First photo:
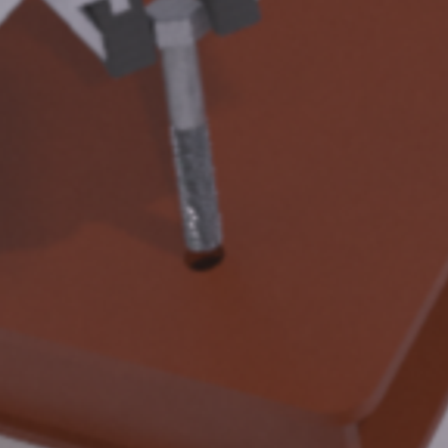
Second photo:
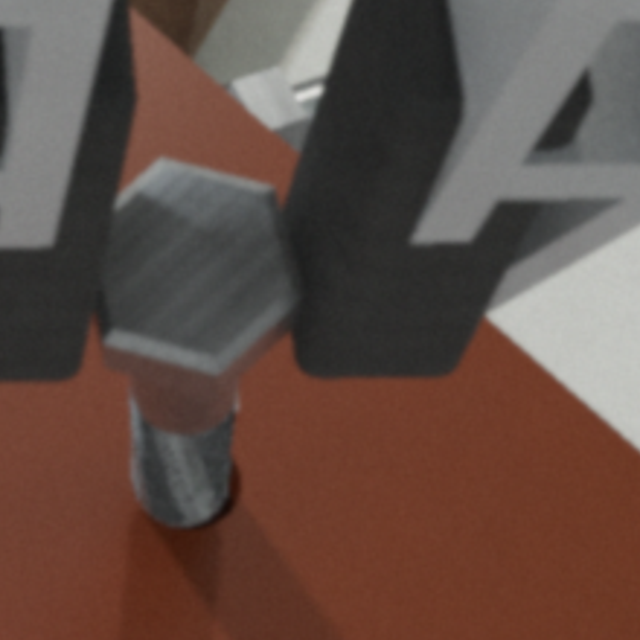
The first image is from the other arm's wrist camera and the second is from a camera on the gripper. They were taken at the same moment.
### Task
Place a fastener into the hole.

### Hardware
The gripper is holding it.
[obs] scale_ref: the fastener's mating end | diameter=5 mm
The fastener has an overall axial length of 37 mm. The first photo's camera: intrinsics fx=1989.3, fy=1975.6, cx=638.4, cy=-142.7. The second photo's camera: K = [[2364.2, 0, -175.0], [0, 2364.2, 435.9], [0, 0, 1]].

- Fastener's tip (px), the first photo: (204, 242)
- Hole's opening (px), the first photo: (204, 256)
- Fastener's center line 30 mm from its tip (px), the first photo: (178, 51)
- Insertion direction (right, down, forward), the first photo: [0.03, 0.81, 0.59]
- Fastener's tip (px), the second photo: (180, 482)
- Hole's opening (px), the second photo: (187, 480)
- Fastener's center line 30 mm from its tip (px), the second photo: (187, 313)
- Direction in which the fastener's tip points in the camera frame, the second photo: [0.13, 0.25, 0.96]
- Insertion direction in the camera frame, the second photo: [0.01, 0.47, 0.89]
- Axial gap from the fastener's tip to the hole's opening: 2 mm
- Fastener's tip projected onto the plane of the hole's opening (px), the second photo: (176, 496)
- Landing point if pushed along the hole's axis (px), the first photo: (206, 250)
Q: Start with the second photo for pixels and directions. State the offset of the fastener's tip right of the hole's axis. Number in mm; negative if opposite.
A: 0
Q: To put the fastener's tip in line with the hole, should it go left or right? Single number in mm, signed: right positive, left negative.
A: 0
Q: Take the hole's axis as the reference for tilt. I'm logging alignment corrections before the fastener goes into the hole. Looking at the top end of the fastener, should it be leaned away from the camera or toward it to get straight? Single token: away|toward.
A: away
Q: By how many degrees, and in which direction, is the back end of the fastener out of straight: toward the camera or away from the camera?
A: 14.8°, toward the camera
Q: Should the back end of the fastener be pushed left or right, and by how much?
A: Right, 2.9°
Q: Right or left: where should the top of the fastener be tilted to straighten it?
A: right
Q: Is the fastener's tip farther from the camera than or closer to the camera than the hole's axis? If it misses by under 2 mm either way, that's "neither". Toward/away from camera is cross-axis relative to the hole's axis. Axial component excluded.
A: neither
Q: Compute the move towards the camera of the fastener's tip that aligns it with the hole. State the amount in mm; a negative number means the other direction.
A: -1
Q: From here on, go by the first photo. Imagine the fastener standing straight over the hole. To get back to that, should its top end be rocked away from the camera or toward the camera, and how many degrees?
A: Toward the camera, 14.4 degrees.
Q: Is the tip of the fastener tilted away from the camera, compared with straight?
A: No
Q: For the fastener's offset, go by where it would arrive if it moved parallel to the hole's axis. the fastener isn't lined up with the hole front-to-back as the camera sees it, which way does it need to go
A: forward, toward the camera
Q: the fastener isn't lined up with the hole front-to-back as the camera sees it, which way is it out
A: back, away from the camera
